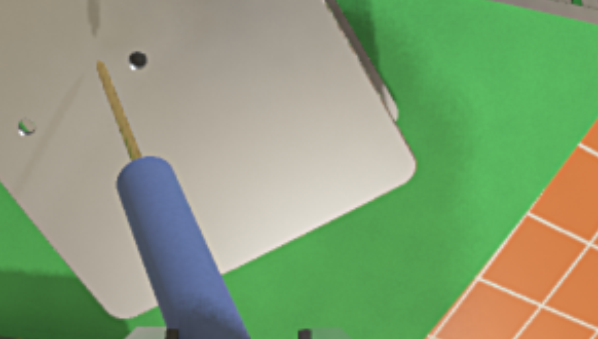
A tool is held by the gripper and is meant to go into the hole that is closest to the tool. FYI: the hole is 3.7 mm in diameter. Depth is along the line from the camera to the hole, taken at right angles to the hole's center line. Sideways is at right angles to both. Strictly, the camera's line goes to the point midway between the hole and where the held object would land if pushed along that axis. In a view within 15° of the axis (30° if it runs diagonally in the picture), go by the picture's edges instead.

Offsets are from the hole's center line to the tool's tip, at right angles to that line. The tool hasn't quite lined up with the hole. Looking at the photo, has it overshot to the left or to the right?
It has overshot to the left.
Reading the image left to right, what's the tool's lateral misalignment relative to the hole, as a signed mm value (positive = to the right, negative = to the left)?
-7.6 mm
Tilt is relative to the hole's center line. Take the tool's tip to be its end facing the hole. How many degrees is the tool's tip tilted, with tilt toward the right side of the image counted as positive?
-21°
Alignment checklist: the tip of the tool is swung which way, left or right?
left
